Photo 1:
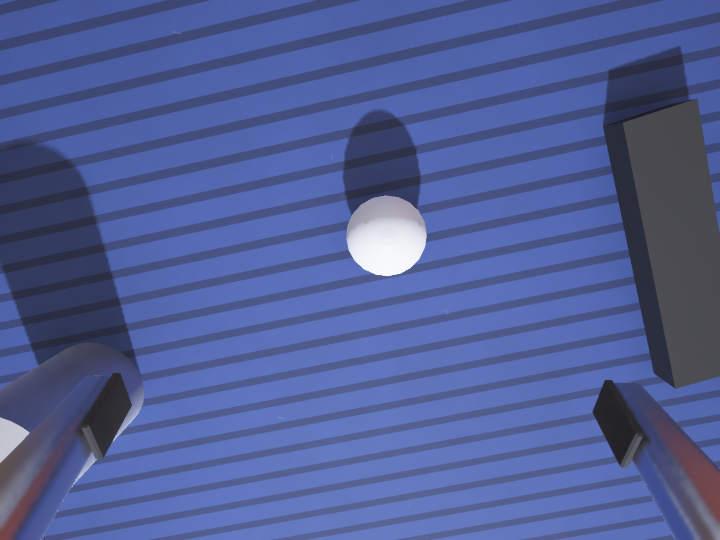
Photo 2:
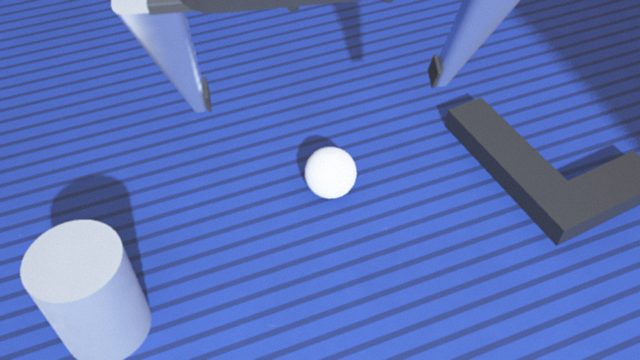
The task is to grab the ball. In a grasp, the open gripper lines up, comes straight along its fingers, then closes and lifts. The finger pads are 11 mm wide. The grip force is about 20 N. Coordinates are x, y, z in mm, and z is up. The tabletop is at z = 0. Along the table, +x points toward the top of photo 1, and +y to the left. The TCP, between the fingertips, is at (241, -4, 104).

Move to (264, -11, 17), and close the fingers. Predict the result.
It's held firmly, and lifts cleanly.

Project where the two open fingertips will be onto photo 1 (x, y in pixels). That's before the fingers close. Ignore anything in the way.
(244, 236) and (514, 239)

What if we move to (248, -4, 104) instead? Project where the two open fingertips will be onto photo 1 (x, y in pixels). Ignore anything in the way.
(123, 359) and (600, 366)

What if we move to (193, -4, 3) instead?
(245, 384) and (479, 387)

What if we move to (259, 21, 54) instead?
(121, 266) and (451, 270)

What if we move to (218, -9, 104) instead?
(158, 478) and (607, 485)

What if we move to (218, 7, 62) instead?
(163, 393) and (491, 398)

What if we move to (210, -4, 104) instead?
(140, 505) and (583, 512)
